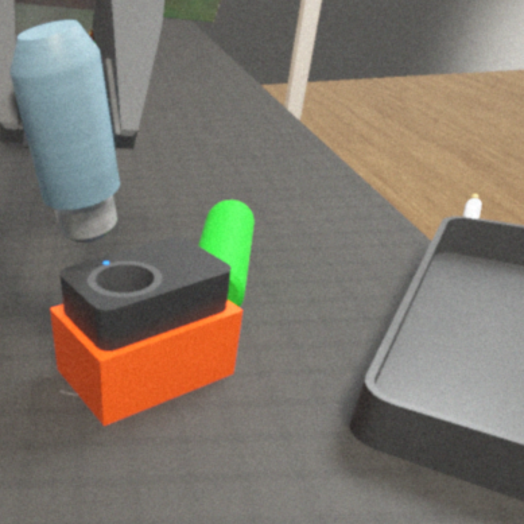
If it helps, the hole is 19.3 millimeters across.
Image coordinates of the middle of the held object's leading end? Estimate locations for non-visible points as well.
(89, 231)
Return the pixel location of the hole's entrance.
(124, 278)
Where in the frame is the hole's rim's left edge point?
(95, 279)
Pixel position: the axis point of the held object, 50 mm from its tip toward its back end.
(53, 56)
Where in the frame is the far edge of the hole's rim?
(123, 264)
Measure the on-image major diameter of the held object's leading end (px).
41 px
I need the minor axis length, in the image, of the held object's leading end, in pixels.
19 px
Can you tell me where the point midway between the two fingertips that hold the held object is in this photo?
(69, 139)
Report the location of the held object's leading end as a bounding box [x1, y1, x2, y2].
[69, 221, 109, 242]
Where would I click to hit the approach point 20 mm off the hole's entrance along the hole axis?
(123, 217)
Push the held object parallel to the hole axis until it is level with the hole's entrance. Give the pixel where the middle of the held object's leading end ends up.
(91, 264)
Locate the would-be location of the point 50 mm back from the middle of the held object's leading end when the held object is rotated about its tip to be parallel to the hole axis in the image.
(78, 49)
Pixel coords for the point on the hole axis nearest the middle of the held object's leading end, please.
(124, 244)
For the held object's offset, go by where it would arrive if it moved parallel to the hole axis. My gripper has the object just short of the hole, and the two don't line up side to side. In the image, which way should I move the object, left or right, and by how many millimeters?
Right, 10.8 mm
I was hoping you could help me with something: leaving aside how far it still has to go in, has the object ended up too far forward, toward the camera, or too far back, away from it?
back
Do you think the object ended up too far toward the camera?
No
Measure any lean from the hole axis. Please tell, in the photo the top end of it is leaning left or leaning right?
left
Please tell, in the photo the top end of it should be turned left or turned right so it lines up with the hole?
right
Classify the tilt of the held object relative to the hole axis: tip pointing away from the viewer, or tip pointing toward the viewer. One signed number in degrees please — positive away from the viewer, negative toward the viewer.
5
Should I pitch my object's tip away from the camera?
No.
